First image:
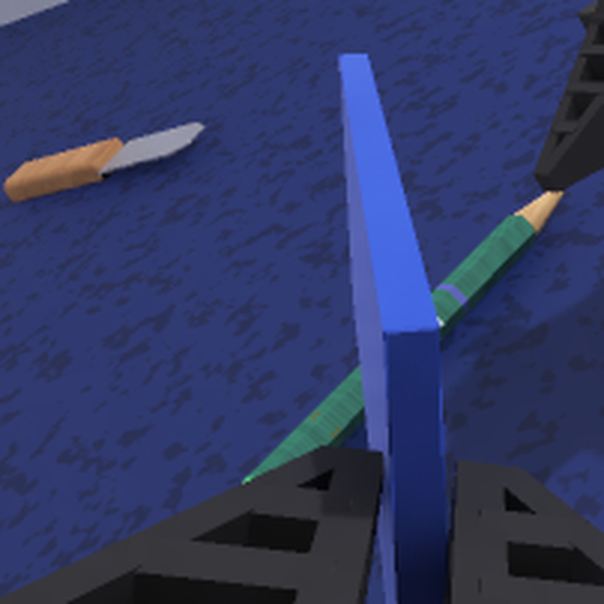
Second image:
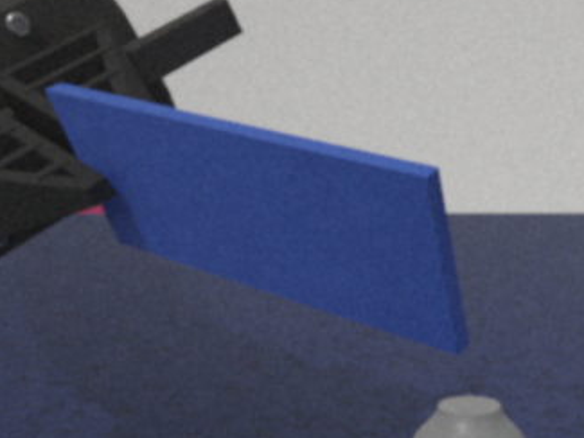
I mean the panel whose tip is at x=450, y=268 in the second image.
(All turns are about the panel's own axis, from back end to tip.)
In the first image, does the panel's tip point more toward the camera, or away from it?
away
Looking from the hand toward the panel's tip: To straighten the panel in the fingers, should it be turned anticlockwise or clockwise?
clockwise
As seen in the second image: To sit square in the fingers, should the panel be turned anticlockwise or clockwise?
anticlockwise
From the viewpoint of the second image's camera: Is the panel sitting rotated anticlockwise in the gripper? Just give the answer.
no
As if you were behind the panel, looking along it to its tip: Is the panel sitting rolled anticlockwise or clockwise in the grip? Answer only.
anticlockwise
